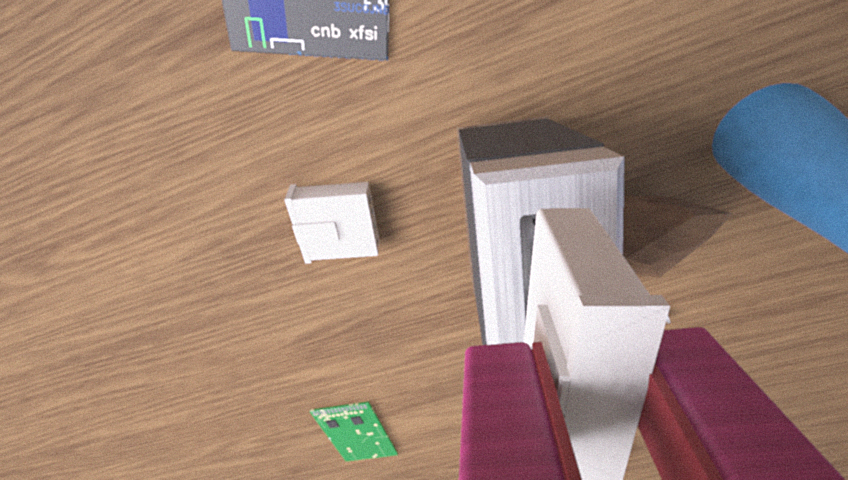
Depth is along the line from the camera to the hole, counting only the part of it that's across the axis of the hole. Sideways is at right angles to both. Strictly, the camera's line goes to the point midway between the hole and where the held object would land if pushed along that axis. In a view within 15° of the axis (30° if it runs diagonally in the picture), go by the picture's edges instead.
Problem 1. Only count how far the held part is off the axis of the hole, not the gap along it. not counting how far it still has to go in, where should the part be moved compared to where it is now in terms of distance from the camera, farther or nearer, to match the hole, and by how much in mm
farther, 4.4 mm
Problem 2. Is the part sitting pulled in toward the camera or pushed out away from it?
Pulled in toward the camera, 4.4 mm.
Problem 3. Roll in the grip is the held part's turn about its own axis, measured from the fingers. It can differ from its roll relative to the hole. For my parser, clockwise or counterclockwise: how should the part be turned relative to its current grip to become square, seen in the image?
counterclockwise
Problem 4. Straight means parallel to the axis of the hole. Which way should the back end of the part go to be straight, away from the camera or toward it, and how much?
Toward the camera, 8 degrees.
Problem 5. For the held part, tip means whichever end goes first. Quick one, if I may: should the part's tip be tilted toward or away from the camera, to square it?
Away
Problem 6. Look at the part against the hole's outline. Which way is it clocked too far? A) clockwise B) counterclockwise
A
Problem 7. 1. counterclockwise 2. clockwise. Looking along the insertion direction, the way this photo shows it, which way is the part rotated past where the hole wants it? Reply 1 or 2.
2
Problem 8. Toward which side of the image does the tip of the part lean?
Right
